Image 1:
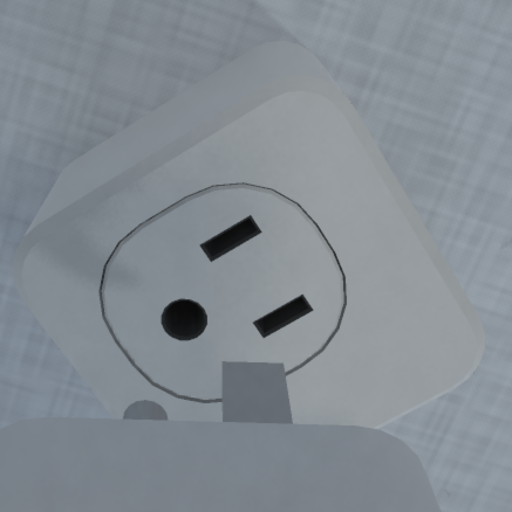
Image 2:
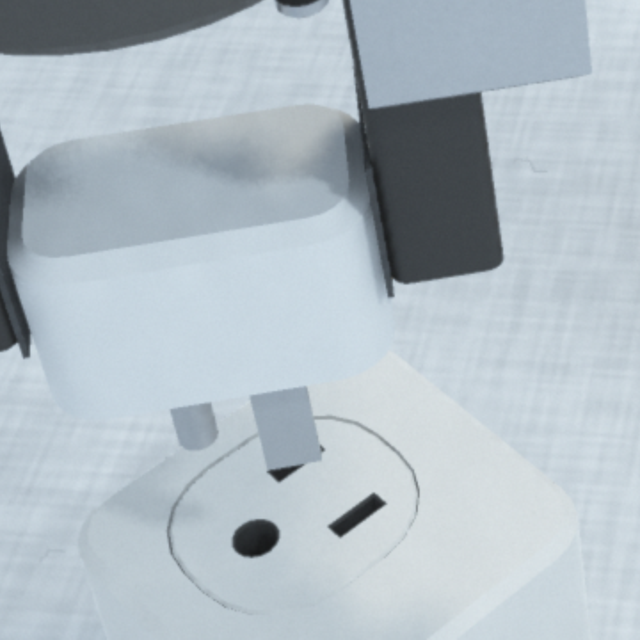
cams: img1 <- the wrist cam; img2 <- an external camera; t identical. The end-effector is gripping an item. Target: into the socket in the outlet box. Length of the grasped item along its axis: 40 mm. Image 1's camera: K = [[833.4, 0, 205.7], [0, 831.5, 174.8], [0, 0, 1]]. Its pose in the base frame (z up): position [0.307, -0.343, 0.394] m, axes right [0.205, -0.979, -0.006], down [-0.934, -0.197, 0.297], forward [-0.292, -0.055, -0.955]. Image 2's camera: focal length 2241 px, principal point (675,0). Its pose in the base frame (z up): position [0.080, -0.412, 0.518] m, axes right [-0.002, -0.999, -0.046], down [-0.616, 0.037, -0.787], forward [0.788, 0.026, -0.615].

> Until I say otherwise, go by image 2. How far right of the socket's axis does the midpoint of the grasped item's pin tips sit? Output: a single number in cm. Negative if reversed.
-0.30
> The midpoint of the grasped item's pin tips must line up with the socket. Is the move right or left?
right
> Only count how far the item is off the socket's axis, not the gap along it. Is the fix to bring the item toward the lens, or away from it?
Away from the lens, 3.9 mm.
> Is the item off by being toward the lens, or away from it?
Toward the lens, 3.9 mm.
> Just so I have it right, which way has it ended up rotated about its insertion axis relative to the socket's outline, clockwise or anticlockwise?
Clockwise
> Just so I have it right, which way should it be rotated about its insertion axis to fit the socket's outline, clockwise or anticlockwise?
Anticlockwise
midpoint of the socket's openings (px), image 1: (222,297)
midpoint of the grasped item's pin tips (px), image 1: (201,418)
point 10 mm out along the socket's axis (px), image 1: (224,335)
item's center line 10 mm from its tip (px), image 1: (199,479)
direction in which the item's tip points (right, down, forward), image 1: [0.01, -0.29, 0.96]
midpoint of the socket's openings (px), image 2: (293,510)
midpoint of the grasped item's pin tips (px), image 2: (248,429)
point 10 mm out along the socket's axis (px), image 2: (281,458)
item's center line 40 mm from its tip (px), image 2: (186,179)
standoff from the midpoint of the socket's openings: 2.06 cm
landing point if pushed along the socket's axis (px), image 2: (276,540)
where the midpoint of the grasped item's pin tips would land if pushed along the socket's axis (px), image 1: (203,327)
